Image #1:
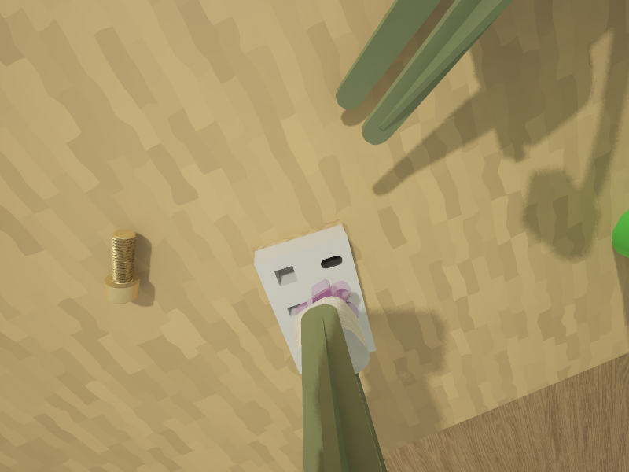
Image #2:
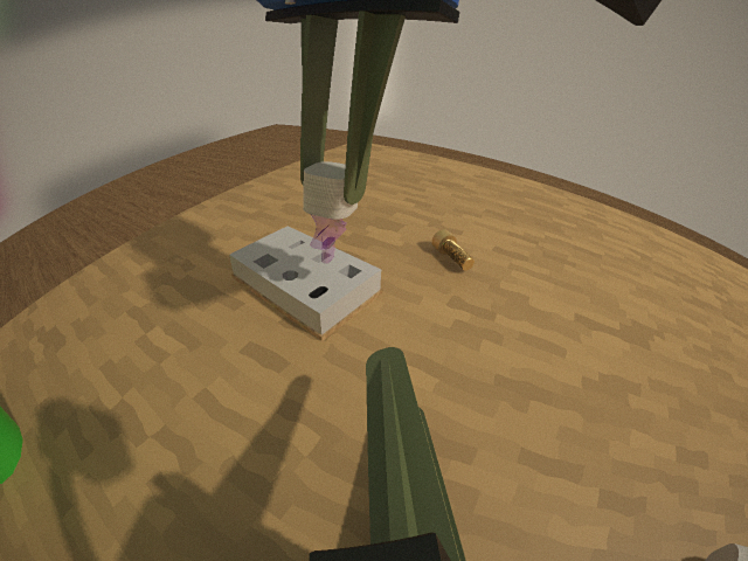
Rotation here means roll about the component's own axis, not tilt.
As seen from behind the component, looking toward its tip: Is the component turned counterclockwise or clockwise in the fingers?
Counterclockwise
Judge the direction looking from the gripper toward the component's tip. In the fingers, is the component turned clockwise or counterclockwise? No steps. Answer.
Counterclockwise
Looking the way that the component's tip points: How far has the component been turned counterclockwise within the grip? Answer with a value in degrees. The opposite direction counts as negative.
17
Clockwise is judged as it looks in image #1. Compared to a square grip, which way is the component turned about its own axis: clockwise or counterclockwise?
Counterclockwise
